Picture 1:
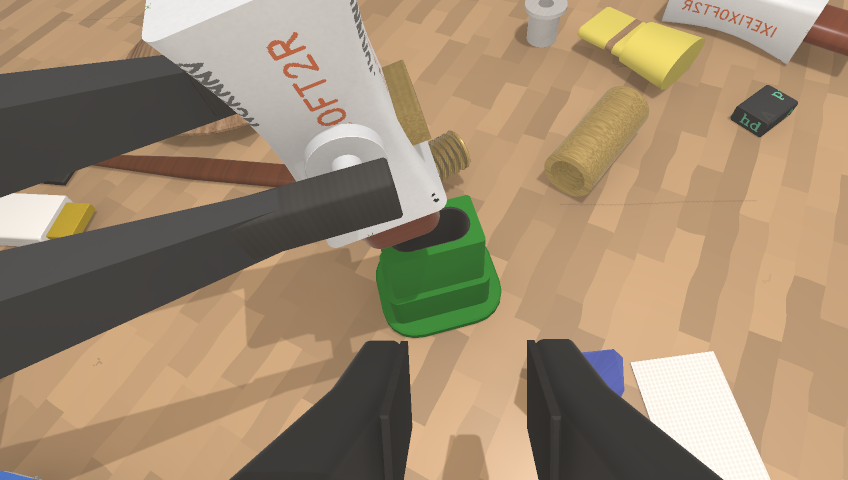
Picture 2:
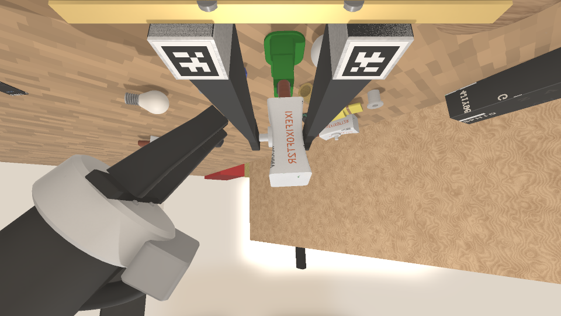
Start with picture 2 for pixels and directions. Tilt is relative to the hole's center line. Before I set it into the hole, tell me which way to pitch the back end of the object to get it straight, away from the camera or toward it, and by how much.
Away from the camera by 11°

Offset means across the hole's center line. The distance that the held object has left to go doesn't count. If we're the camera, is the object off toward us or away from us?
toward us

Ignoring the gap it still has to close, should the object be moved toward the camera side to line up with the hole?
No

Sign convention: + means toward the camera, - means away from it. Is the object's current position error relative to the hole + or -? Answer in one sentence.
The error is +.
